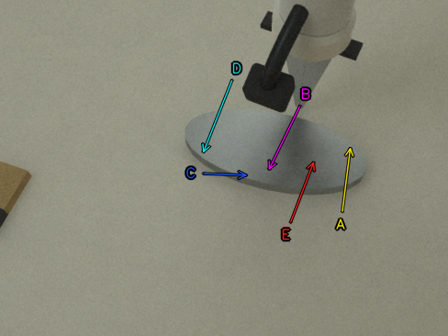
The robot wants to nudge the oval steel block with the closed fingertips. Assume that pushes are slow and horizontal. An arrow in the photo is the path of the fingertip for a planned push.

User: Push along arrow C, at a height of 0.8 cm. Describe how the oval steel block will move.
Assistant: It slides along with almost no turn.
